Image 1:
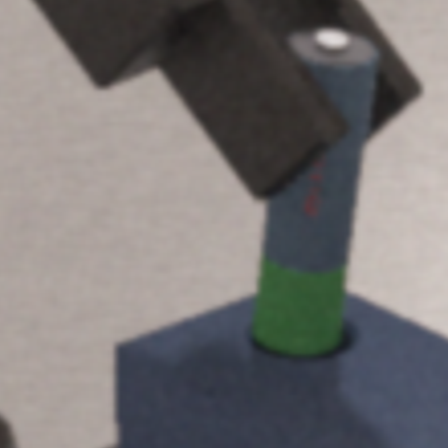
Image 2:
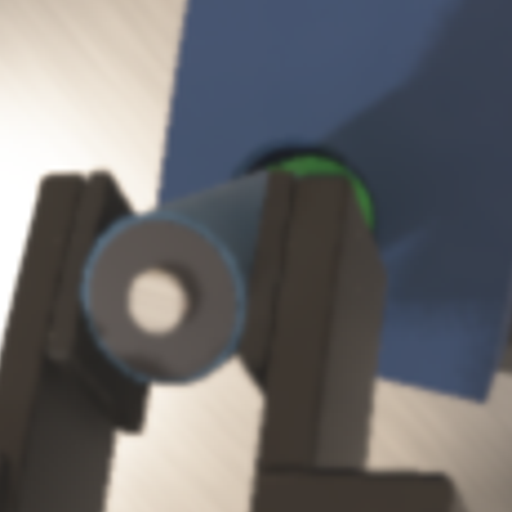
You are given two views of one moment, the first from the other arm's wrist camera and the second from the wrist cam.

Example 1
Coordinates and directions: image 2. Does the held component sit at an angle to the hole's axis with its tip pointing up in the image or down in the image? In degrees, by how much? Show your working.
Tip at [313, 220]
50 mm back along its center line: [161, 300]
If it were straight, that would be at [161, 368]
The difference has a component of 67.4 px up in the image
At about 12.03 px/mm, that's 67.4 / 12.03 = 5.6 mm
Its tail end leans asin(5.6 / 50) = 6° that way, so its tip points down in the image
=> down, 6°
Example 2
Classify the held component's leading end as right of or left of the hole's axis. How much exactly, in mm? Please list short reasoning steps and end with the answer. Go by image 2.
Tip at [313, 220], hole at [298, 218]
Gap along the axis ≈ 0.9 mm
Pushed straight in, it lands at [315, 218]
Its miss has a component of 17.0 px right
Scale that way ≈ 8.28 px/mm
Offset = 17.0 / 8.28 = 2.1 mm
=> right, 2.1 mm
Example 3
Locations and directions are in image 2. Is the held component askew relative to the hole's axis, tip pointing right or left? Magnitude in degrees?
left, 1°
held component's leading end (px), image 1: [295, 333]
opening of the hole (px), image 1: [302, 334]
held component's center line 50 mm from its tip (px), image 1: [331, 46]
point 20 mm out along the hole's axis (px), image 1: [305, 220]
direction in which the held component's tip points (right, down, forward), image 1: [-0.13, 0.84, 0.52]
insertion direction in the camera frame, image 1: [-0.04, 0.88, 0.47]
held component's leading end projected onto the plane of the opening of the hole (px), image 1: [295, 338]
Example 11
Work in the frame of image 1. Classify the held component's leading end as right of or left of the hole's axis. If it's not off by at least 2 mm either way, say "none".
none
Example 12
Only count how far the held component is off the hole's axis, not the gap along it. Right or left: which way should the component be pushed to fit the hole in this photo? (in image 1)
It should be pushed to the right.
